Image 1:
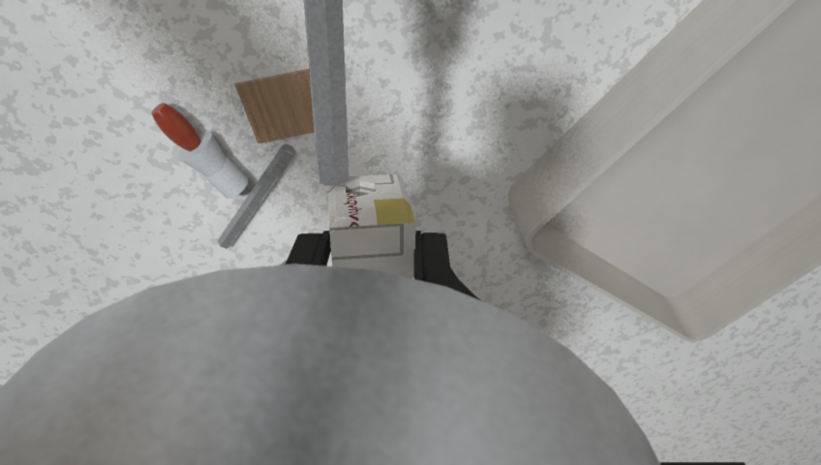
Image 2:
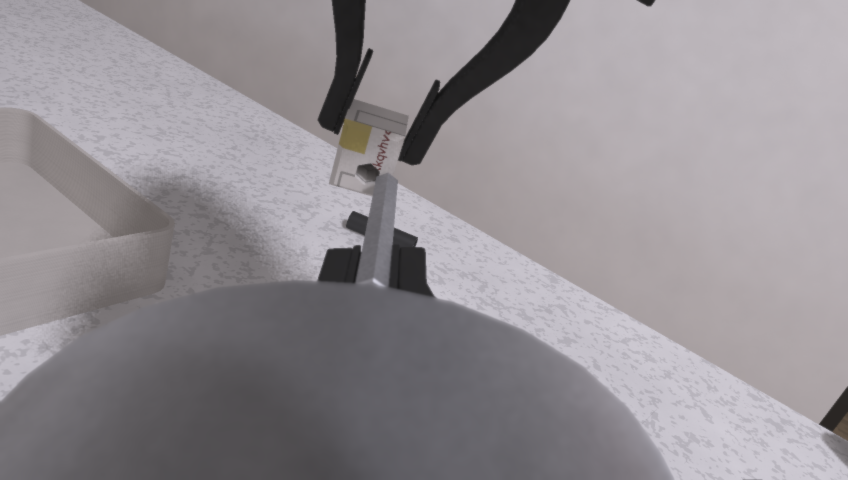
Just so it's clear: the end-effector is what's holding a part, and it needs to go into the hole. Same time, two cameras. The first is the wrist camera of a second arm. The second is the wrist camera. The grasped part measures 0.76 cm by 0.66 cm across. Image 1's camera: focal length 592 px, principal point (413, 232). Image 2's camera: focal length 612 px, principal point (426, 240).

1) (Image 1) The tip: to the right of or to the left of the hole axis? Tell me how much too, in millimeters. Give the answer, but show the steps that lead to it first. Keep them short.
Tip at (333, 177), hole at (360, 188)
Gap along the axis ≈ 3.1 mm
Pushed straight in, it lands at (334, 190)
Its miss has a component of 26.8 px to the left
Scale that way ≈ 4.35 px/mm
Offset = 26.8 / 4.35 = 6.2 mm
Final answer: left, 6.2 mm
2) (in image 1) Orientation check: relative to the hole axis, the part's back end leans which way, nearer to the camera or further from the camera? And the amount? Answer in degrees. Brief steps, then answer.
If it were straight, the part would be seen about 65° from end-on
It's seen about 52° from end-on
Its back end leans 65 - 52 = 13° nearer to the camera, so its tip points further from the camera
Final answer: nearer, 13 degrees
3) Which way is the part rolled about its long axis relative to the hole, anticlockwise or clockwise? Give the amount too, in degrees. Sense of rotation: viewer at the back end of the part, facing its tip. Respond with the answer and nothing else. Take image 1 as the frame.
anticlockwise, 7 degrees
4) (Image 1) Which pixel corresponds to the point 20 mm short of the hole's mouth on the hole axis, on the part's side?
(357, 103)
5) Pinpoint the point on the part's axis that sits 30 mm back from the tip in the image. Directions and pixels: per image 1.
(326, 54)
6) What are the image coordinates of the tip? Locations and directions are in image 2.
(386, 183)
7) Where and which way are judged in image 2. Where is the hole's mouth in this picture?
(367, 174)
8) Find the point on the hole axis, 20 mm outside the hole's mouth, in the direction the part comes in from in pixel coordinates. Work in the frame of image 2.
(358, 210)
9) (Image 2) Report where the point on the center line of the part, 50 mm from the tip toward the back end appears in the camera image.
(376, 252)
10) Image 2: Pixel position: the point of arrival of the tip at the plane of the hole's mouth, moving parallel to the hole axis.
(387, 178)
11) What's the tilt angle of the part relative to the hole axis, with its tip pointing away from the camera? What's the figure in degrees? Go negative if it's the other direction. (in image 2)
13
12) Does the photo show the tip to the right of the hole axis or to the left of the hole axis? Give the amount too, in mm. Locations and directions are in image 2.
right, 6.2 mm
